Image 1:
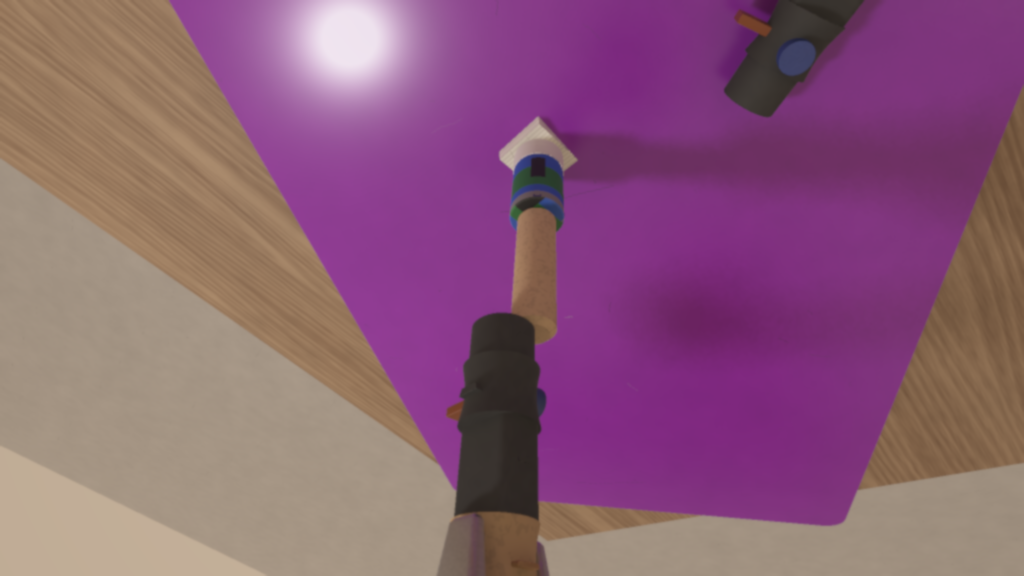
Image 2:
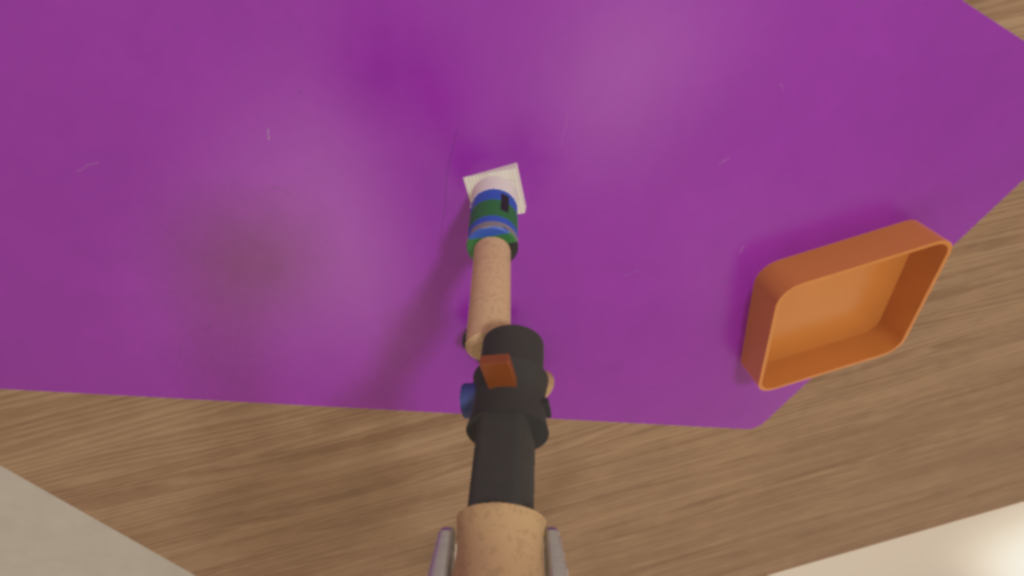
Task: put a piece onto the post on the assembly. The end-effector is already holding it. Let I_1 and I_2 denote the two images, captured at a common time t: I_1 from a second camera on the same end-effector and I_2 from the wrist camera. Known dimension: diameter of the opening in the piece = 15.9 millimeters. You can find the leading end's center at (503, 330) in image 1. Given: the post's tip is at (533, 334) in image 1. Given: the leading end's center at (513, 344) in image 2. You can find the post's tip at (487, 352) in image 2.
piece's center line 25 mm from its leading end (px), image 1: (500, 406)
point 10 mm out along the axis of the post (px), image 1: (532, 362)
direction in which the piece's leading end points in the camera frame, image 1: [0.02, -0.78, 0.62]
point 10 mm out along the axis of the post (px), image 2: (486, 377)
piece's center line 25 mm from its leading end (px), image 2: (508, 413)
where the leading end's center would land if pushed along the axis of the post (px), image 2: (513, 341)
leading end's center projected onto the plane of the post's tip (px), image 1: (503, 326)
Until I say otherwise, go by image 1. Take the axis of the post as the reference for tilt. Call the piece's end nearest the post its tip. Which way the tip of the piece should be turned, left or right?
It should be turned to the right.
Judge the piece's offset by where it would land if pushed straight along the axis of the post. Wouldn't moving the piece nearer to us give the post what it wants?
No
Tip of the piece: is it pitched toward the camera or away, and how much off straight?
Toward, 3°
